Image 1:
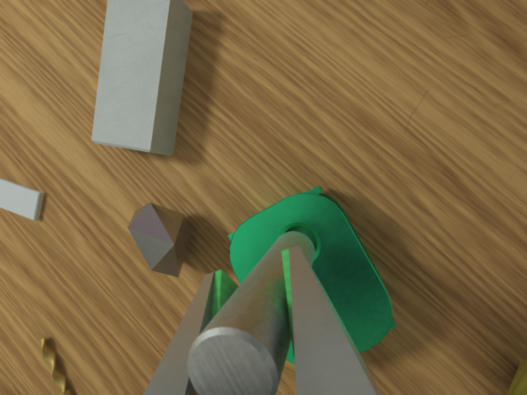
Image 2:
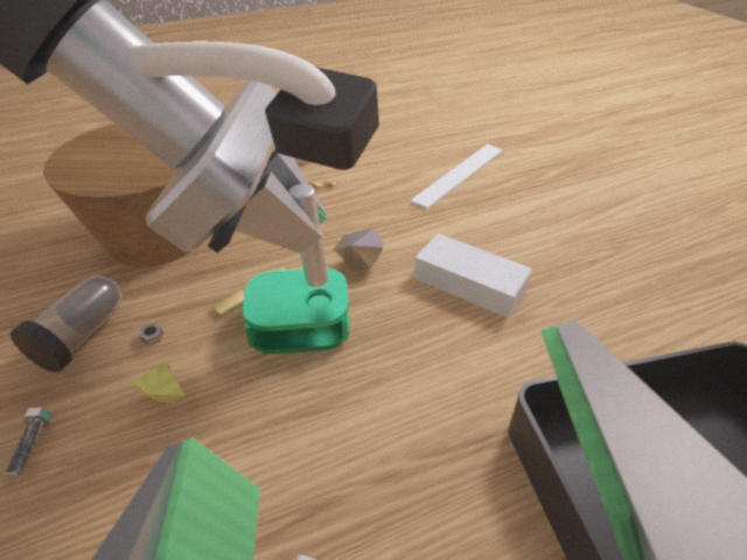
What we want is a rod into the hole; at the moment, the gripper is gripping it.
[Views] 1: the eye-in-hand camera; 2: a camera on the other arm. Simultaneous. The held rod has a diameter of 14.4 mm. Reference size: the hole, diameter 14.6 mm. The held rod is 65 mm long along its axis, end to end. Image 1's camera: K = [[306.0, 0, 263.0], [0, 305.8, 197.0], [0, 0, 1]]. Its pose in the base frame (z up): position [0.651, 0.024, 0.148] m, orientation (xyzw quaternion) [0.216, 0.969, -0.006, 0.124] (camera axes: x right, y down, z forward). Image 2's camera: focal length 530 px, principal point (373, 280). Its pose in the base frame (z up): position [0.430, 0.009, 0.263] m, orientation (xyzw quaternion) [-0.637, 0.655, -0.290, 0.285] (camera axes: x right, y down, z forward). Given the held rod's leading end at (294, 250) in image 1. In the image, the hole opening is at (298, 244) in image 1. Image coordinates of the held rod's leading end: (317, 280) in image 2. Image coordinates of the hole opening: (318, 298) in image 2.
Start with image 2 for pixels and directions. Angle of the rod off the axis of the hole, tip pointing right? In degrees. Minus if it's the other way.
4
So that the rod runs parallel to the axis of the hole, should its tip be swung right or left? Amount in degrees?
4 deg left
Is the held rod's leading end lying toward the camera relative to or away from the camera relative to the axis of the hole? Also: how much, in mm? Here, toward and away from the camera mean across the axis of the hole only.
1.1 mm toward
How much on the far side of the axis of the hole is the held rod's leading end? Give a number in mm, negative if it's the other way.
-1.1
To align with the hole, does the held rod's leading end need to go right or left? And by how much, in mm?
0.3 mm left
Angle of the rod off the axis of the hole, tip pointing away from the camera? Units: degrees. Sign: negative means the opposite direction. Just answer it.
-2
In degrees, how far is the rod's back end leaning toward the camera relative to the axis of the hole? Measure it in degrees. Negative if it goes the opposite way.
-2
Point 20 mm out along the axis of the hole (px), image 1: (290, 255)
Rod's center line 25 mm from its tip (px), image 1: (280, 277)
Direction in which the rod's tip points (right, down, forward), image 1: [0.25, -0.12, 0.96]
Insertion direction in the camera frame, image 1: [0.24, -0.04, 0.97]
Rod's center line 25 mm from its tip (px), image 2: (311, 248)
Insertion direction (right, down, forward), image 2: [0.00, 0.74, 0.67]
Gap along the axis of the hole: 16.2 mm
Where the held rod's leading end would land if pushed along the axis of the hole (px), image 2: (319, 299)
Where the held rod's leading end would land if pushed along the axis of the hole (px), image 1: (300, 242)
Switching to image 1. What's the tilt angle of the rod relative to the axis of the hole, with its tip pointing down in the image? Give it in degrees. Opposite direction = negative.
-4
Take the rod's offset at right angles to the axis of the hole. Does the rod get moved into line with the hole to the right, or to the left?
left
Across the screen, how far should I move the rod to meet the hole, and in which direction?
0.8 mm to the left
